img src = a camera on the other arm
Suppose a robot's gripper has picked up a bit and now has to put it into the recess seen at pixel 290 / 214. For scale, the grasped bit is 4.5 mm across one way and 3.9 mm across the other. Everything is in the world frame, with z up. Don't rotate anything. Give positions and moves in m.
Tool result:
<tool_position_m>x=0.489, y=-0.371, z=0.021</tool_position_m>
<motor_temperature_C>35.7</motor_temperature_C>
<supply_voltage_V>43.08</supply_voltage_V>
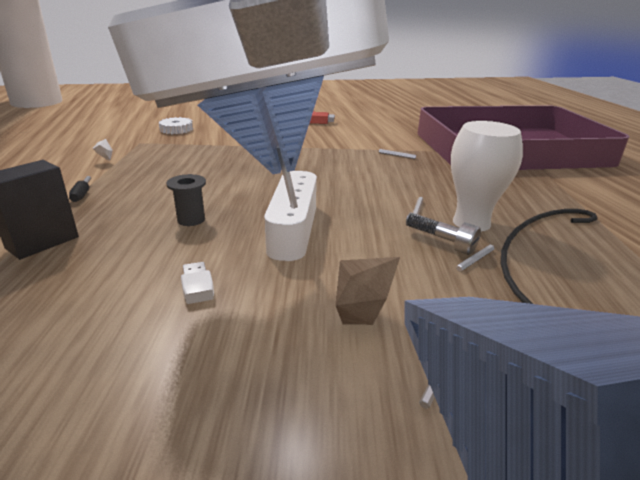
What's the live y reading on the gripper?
-0.371

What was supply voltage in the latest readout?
43.08 V
